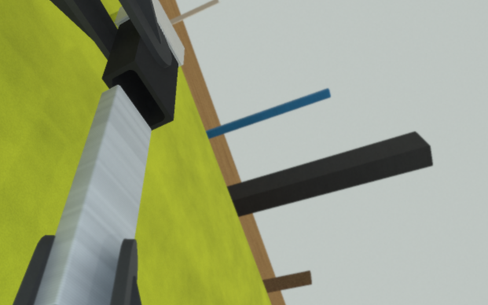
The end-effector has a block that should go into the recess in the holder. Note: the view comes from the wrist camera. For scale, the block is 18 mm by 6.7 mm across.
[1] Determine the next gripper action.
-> Shift the block 3 mm to the right and 3 mm away from the viewer. Then guide it straight in.
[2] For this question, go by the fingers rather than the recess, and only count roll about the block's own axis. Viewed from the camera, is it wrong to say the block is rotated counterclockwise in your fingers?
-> No
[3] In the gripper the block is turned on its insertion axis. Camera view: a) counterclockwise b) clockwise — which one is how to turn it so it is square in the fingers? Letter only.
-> b
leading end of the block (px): [127, 112]
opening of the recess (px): [139, 100]
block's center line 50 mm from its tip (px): [98, 236]
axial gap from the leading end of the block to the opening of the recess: 13 mm
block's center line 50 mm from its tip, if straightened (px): [99, 236]
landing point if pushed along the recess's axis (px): [132, 90]
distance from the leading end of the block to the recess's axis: 4 mm
